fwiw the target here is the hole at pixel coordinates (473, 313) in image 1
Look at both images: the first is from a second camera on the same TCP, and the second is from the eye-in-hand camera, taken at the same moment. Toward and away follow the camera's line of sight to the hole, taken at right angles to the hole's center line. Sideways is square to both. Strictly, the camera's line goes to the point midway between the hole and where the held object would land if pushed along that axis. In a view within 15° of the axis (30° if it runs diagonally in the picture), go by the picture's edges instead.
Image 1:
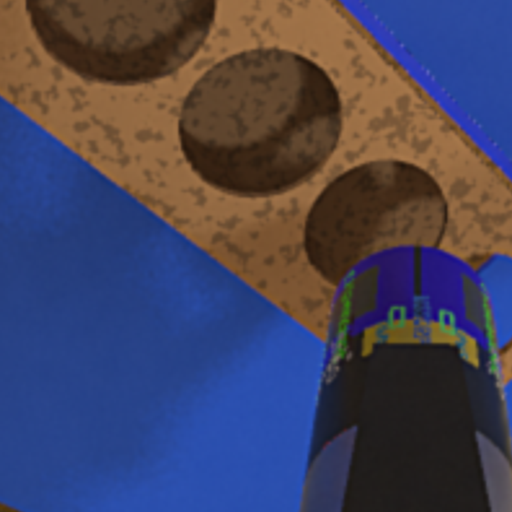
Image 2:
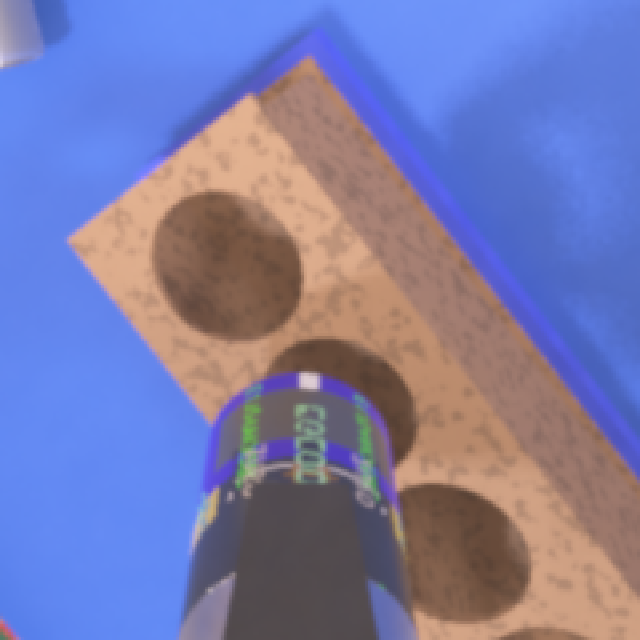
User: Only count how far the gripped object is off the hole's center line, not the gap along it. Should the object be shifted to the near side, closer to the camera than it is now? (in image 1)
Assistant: No
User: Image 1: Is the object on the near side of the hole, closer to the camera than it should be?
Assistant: Yes
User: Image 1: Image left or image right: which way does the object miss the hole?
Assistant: Image left
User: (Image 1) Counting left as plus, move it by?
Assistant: -12.4 mm
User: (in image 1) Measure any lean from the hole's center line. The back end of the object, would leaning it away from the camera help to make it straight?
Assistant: Yes
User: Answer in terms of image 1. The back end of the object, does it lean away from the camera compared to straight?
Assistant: No
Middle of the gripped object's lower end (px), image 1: (412, 315)
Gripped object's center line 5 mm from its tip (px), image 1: (411, 331)
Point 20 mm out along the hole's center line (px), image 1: (505, 369)
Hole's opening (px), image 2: (225, 268)
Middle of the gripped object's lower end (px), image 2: (298, 451)
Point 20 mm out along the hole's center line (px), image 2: (185, 312)
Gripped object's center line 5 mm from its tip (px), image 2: (298, 470)
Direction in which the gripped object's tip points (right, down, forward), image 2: [0.00, -0.28, 0.96]
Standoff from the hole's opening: 23.4 mm
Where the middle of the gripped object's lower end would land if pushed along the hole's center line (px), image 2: (332, 383)
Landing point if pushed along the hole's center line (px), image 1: (382, 250)
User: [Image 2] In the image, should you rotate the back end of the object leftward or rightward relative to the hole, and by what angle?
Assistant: Leftward, 15.5°
